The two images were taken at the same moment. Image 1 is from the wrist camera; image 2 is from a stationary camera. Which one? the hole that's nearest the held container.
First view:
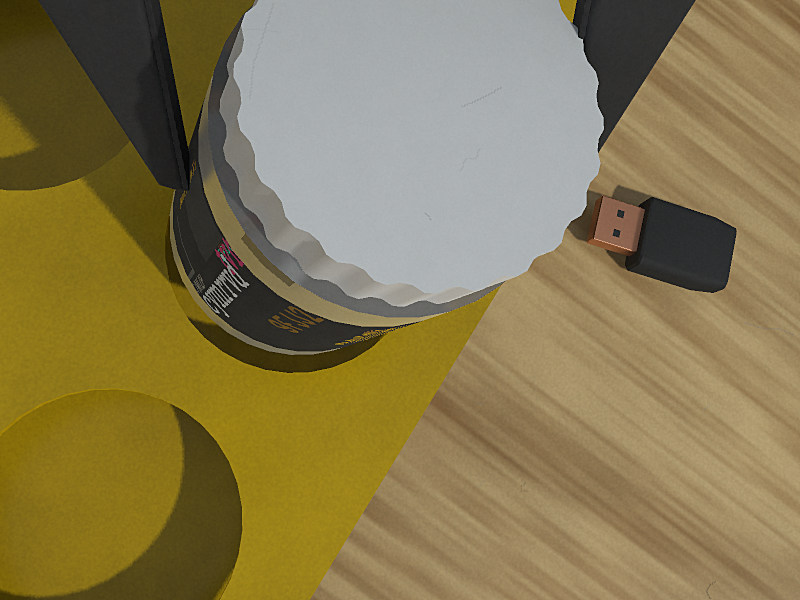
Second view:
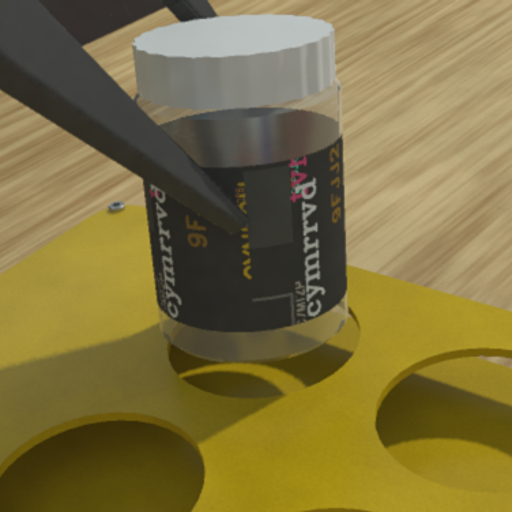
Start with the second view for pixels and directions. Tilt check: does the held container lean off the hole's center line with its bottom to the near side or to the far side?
Near side
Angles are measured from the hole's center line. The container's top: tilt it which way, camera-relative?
Toward the camera.
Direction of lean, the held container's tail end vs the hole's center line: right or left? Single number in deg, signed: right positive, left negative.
3
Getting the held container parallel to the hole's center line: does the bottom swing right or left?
Right
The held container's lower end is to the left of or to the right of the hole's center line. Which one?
Left
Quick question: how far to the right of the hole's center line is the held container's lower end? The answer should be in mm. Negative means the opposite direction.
-1.9
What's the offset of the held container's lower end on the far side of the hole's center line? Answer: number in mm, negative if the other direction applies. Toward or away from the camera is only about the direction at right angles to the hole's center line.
0.3
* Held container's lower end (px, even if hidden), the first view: (296,231)
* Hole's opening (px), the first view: (295,246)
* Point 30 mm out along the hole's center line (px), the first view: (305,207)
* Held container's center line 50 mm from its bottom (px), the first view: (365,163)
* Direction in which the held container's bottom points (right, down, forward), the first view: [-0.33, 0.14, 0.94]
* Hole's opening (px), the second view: (263,336)
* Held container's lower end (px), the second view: (254,321)
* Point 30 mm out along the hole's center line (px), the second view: (250,245)
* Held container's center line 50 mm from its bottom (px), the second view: (241,147)
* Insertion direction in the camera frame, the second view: [0.12, 0.81, 0.57]
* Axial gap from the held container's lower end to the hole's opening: 5.3 mm
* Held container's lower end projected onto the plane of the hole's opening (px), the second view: (256,337)
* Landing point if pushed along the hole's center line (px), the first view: (295,238)
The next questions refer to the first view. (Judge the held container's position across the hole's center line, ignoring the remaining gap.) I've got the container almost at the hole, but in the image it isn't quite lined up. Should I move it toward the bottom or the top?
bottom
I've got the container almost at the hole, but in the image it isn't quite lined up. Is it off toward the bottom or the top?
top
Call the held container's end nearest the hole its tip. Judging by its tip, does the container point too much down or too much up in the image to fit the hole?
up
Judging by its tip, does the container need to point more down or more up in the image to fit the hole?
down
